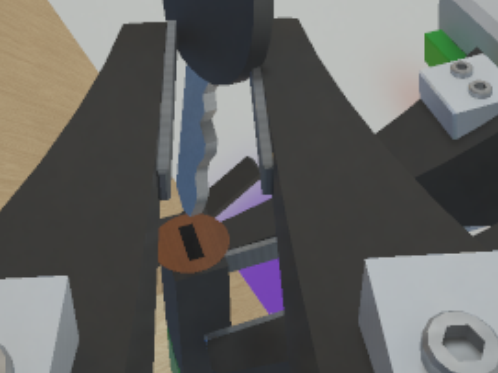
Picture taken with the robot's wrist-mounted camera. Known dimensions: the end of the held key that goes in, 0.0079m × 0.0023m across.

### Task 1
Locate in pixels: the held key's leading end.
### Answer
[192, 210]
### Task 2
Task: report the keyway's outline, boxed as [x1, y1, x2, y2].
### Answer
[177, 223, 204, 261]
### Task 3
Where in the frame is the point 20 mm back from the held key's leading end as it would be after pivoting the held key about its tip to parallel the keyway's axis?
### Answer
[185, 114]
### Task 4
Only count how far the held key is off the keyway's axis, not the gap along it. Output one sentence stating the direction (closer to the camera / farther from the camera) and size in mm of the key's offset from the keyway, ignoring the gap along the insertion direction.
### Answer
The key is 3.6 mm closer to the camera.
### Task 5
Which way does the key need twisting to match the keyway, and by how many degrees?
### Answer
Clockwise, 15°
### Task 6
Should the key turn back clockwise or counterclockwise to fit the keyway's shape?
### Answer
clockwise
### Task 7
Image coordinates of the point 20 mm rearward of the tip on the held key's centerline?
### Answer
[201, 108]
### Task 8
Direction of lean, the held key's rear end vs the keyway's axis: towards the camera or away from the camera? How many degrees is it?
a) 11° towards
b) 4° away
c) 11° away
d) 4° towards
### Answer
b
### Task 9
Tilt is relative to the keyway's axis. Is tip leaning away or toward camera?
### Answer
toward
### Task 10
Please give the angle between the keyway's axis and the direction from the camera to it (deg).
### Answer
44
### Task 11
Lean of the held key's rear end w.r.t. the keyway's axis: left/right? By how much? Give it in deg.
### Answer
8° right
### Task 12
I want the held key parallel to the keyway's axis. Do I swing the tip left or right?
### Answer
Right
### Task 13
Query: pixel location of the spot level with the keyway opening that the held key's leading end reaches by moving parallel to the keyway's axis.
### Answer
[195, 256]
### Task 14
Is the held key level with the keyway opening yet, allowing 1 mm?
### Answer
No
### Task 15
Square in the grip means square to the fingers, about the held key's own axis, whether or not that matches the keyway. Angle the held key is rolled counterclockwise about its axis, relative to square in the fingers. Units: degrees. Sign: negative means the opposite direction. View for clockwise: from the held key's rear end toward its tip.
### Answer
31
